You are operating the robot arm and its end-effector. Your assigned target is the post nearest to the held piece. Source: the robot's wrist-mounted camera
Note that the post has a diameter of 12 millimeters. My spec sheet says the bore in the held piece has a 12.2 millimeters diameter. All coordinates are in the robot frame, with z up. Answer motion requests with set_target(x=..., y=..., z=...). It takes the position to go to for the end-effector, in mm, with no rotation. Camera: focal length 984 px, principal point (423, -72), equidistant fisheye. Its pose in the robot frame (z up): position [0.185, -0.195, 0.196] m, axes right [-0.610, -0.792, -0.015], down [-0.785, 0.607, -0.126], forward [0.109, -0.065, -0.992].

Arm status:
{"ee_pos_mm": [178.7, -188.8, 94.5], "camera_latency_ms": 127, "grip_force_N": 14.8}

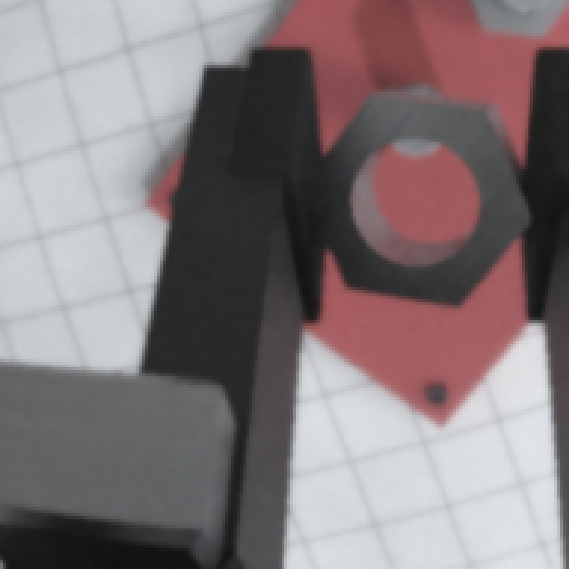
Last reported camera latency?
127 ms
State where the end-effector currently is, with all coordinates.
[178.7, -188.8, 94.5]
